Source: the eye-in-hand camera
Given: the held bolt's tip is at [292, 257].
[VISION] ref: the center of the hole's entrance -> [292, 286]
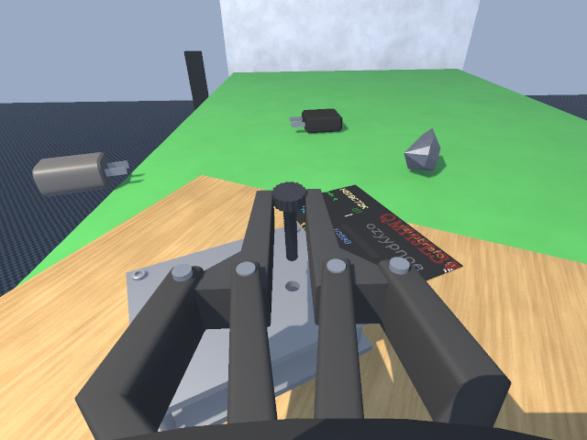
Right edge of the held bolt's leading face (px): [297, 256]
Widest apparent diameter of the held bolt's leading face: 12 px
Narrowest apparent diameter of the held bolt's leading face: 9 px
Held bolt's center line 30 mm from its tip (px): [289, 199]
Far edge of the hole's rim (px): [292, 280]
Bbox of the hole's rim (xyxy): [285, 280, 299, 291]
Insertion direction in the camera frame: [0.02, 0.83, 0.56]
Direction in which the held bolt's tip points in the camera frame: [0.03, 0.76, 0.65]
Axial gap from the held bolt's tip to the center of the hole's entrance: 14.4 mm
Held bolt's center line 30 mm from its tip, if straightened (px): [290, 193]
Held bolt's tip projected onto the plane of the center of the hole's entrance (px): [292, 282]

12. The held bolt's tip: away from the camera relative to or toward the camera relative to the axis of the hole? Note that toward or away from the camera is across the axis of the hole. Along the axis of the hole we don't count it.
Away

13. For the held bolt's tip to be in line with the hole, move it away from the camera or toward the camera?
Toward

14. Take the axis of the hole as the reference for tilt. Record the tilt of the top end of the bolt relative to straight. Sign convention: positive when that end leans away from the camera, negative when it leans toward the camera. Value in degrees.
-7°

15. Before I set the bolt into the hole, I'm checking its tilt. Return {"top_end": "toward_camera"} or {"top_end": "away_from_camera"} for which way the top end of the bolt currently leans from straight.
{"top_end": "toward_camera"}
